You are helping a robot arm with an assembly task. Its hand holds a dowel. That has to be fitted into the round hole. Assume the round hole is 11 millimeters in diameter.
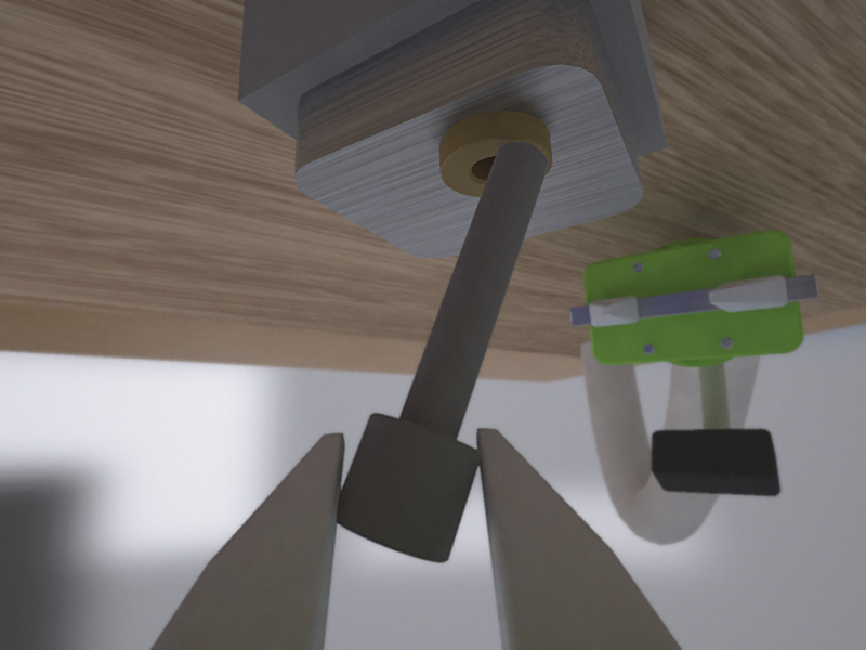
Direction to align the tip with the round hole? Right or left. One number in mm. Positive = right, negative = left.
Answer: -6.4
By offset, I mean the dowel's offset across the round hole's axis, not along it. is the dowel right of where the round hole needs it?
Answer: yes
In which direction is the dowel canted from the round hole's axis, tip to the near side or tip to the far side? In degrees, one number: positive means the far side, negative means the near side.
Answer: 7
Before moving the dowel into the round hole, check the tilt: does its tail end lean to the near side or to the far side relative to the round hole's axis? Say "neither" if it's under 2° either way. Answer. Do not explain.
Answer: Near side
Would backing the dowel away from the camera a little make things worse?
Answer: No
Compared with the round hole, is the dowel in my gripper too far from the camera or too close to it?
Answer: It's too close to the camera.
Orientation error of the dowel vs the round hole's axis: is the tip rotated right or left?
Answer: Right
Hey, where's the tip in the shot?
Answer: [524, 153]
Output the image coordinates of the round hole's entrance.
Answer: [495, 171]
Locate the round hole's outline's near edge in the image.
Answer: [493, 158]
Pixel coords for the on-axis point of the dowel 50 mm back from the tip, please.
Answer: [444, 380]
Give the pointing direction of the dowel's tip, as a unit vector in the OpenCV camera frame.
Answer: [0.34, -0.90, 0.27]
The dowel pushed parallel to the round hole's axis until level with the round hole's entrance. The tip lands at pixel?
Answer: [523, 137]
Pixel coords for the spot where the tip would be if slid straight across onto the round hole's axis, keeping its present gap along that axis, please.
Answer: [496, 185]
